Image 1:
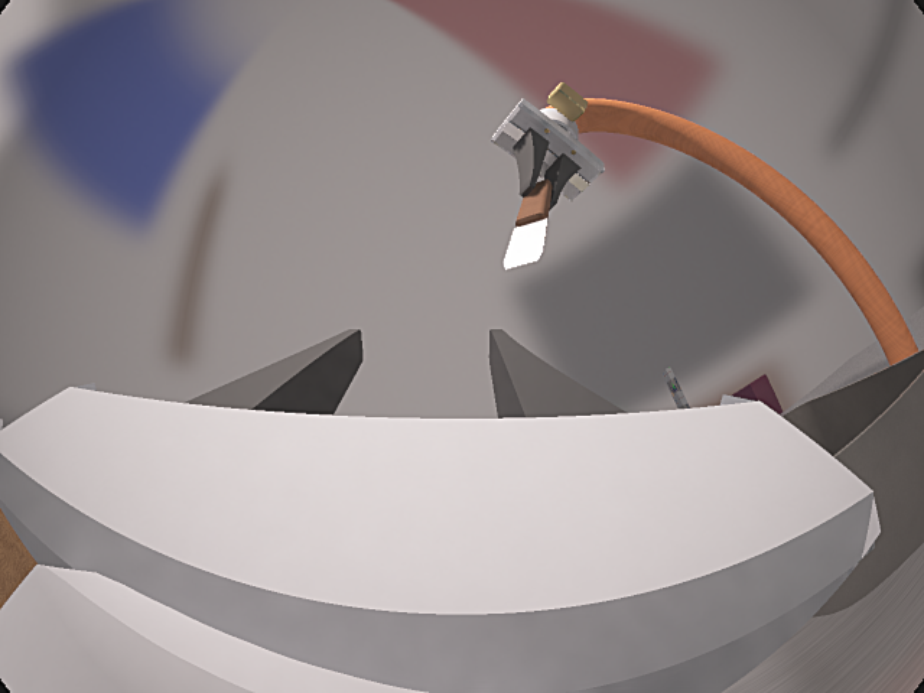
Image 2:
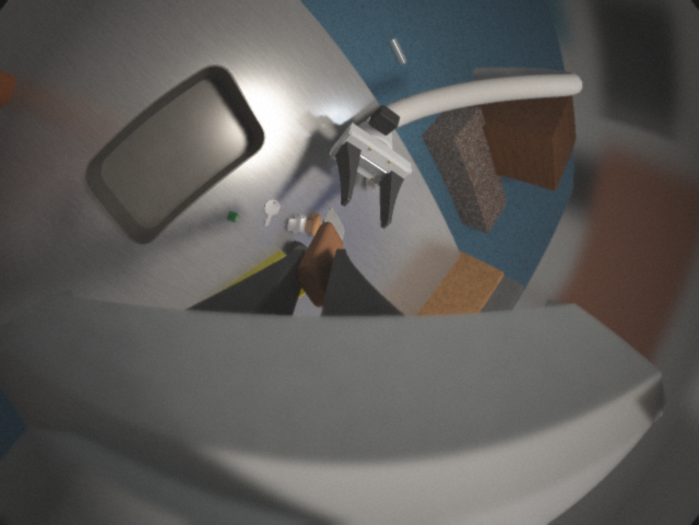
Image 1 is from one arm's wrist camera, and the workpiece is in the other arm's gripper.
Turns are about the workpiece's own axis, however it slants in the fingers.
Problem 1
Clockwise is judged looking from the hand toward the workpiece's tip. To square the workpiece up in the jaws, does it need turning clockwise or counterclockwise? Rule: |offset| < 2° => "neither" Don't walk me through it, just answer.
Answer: Clockwise

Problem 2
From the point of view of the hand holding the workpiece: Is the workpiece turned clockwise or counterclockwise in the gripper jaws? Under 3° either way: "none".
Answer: Counterclockwise
